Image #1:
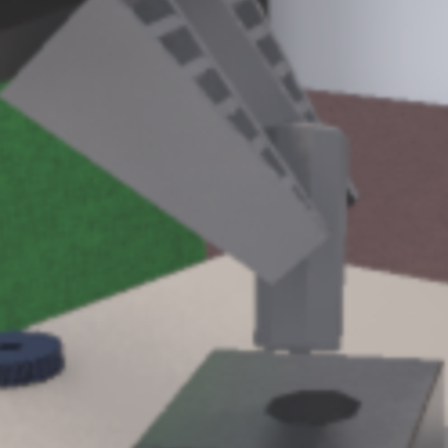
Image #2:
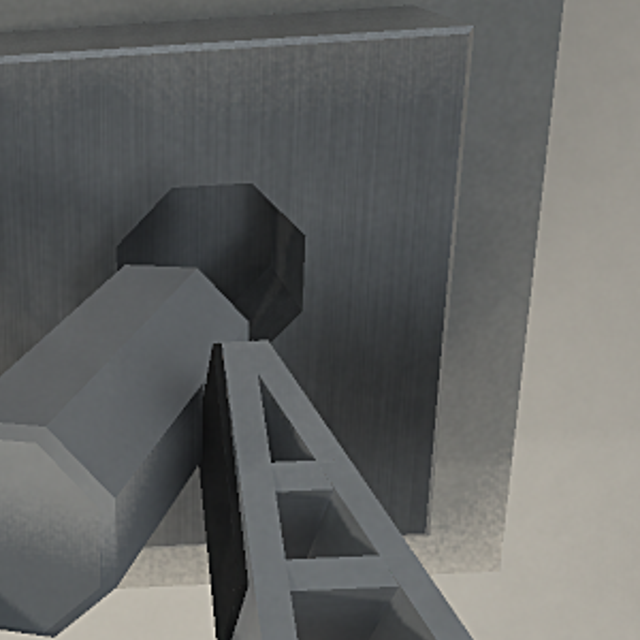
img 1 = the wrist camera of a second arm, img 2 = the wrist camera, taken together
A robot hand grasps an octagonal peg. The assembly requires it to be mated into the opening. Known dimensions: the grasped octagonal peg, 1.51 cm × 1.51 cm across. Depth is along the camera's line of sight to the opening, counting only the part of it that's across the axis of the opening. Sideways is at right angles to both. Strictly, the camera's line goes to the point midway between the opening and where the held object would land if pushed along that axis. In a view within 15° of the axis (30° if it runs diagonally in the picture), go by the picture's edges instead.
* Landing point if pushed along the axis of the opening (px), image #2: (153, 320)
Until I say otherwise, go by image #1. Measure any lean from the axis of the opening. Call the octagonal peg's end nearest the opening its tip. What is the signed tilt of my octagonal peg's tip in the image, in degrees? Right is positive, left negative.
-4°
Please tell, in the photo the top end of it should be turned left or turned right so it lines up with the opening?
left
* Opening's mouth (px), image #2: (210, 279)
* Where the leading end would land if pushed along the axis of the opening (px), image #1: (299, 395)
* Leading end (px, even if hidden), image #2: (163, 349)
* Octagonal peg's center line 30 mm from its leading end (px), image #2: (46, 483)
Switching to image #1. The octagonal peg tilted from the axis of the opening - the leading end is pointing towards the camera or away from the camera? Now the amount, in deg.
Towards, 21°
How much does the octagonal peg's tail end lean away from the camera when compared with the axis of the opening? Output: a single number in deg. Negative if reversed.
+21
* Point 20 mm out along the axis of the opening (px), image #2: (244, 345)
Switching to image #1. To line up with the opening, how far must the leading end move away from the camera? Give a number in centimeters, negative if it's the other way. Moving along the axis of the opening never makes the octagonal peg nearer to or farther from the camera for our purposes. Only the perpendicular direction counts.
-0.6
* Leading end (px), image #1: (297, 350)
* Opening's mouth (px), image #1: (312, 407)
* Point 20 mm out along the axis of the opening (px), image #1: (308, 300)
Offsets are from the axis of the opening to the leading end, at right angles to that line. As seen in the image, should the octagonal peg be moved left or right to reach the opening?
Right
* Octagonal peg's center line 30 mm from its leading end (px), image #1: (303, 181)
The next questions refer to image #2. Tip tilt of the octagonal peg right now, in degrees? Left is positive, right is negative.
-20°
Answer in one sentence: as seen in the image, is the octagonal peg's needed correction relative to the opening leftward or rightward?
Its needed correction is rightward.
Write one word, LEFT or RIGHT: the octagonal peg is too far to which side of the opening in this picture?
LEFT
